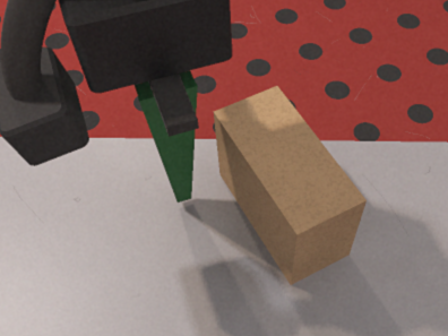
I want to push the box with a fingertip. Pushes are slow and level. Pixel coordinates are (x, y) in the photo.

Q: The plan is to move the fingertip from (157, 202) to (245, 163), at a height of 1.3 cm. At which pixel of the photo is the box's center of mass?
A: (283, 186)

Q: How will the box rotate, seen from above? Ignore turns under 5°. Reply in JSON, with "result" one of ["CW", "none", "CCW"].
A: {"result": "CW"}
